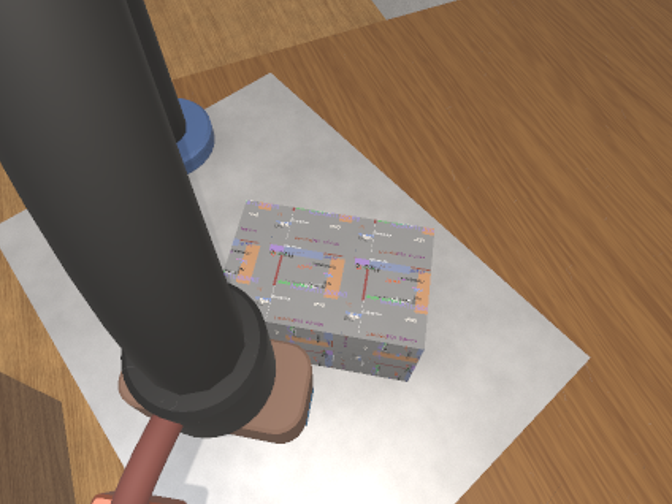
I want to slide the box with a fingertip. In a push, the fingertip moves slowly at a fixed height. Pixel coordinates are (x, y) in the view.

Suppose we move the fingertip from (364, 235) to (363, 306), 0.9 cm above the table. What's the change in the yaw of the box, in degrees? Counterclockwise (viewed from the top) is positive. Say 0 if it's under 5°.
-18
